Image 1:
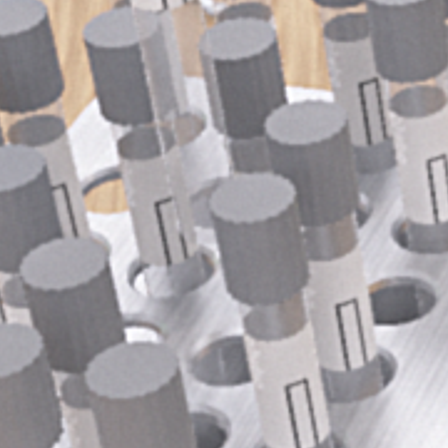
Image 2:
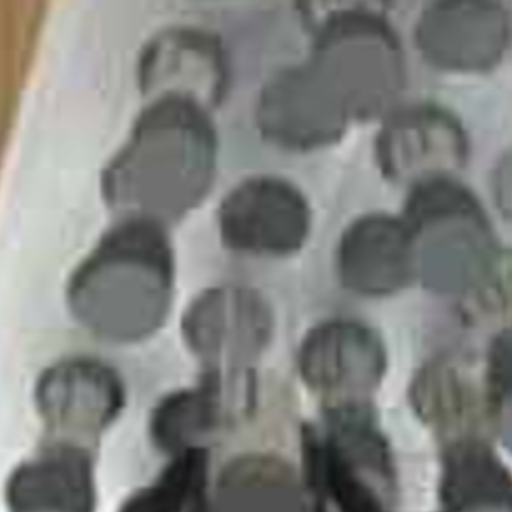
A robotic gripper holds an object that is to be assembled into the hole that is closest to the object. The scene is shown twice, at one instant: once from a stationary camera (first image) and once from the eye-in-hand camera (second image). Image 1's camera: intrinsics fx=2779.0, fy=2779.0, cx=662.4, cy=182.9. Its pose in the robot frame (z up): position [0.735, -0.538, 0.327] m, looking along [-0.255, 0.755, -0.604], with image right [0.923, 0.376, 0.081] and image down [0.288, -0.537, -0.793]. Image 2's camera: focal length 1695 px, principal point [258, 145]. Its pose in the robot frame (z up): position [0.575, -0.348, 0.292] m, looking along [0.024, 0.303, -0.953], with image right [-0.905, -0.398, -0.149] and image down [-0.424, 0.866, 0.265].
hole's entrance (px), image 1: [233, 356]
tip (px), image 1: [211, 228]
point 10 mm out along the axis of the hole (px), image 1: [223, 303]
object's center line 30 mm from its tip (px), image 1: [176, 54]
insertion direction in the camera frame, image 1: [0.07, 0.82, 0.57]
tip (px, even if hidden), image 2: [259, 274]
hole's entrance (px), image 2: [264, 221]
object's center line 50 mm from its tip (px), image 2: [258, 446]
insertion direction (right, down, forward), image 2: [0.00, -0.31, 0.95]
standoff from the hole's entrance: 25 mm
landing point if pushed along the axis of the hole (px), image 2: [259, 212]
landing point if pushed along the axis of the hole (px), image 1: [238, 362]
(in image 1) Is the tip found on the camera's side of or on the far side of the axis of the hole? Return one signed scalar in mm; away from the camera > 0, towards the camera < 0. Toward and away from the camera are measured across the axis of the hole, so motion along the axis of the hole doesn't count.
-2
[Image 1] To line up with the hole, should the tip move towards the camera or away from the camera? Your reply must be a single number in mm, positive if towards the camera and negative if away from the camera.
-2
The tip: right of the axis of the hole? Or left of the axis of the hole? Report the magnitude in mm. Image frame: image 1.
right, 1 mm
